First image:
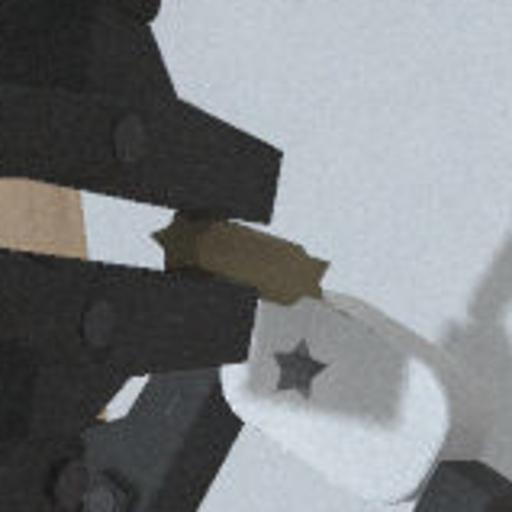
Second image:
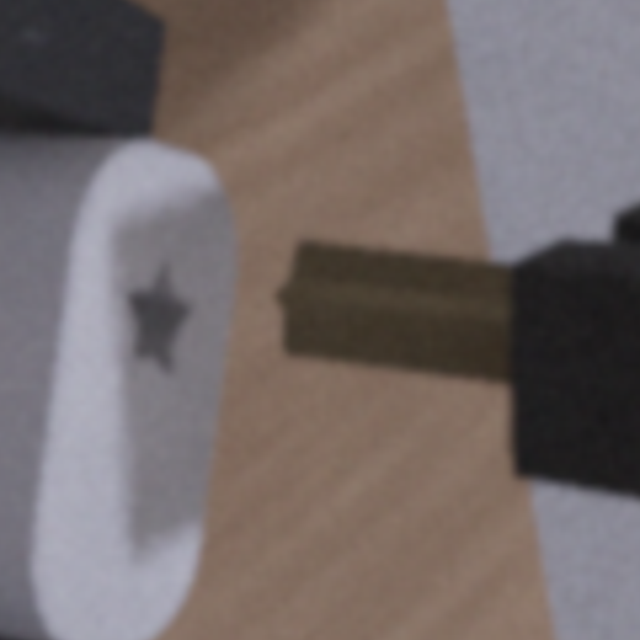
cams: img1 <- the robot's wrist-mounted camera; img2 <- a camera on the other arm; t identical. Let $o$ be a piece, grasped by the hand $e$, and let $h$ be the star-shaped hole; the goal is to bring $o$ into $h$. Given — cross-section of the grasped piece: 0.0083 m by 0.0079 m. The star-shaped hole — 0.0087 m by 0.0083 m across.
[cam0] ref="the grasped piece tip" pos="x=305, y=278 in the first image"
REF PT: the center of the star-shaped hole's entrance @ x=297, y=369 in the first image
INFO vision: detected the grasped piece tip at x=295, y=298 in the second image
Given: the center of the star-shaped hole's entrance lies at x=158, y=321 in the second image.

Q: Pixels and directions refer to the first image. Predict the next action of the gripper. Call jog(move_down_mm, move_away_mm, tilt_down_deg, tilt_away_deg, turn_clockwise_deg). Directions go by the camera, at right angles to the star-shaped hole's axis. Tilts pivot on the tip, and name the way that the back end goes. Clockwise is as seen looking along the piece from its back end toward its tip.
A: jog(12.1, 1.3, 2, 1, 19)
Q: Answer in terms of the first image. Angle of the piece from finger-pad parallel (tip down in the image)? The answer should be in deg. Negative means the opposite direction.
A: 4
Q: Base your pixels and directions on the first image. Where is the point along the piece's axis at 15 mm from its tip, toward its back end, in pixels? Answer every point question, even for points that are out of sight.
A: x=247, y=260
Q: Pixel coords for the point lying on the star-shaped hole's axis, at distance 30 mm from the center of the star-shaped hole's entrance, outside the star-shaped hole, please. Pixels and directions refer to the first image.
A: x=166, y=358
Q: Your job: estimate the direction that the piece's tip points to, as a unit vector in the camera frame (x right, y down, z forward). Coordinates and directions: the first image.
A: [0.37, 0.10, 0.92]
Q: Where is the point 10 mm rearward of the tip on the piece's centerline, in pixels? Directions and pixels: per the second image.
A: x=422, y=314
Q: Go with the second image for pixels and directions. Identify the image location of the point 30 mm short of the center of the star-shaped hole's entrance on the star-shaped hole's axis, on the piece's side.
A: x=563, y=371
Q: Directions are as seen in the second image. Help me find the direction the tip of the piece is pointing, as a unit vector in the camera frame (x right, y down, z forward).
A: [-0.90, -0.15, 0.40]
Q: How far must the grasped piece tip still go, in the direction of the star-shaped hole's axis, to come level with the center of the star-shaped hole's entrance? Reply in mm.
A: 4 mm
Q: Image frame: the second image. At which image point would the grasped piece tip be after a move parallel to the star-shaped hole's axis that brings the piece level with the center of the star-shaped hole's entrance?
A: x=250, y=293
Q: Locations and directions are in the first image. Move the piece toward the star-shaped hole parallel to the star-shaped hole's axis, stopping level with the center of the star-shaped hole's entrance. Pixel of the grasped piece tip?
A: x=319, y=281
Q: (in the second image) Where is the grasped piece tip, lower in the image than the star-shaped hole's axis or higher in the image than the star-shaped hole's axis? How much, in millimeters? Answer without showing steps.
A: 3 mm higher
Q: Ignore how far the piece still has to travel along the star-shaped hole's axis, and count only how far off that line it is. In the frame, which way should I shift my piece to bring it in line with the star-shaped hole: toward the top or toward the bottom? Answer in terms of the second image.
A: bottom
